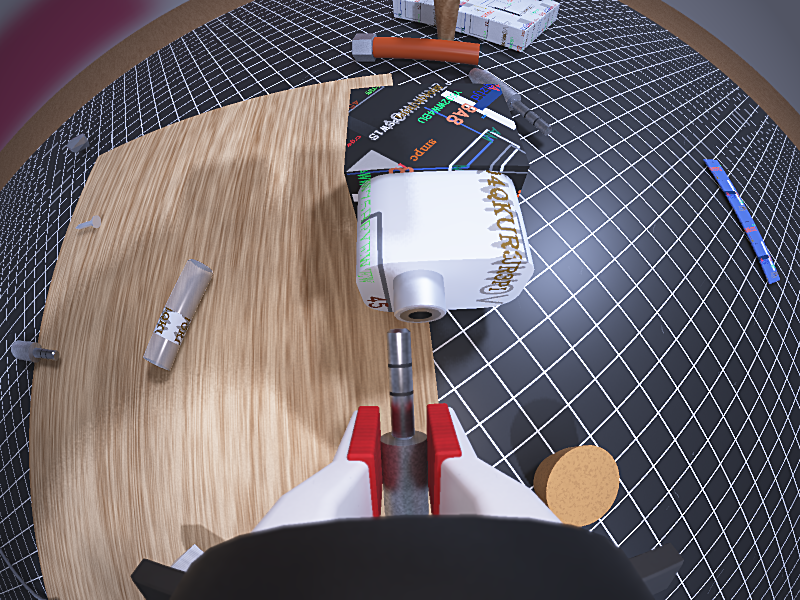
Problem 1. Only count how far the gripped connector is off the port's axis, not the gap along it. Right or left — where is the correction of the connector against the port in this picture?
Right
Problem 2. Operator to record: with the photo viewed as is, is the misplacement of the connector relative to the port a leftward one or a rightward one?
Leftward
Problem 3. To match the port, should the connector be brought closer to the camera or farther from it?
Farther
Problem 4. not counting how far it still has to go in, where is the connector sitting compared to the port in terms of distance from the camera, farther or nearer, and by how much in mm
nearer, 10.6 mm
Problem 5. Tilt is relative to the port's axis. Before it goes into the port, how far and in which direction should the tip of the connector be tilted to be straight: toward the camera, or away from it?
19° away from the camera
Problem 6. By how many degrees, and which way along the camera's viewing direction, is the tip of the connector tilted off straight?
19° toward the camera
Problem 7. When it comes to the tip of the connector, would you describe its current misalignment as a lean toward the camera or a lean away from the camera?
Toward
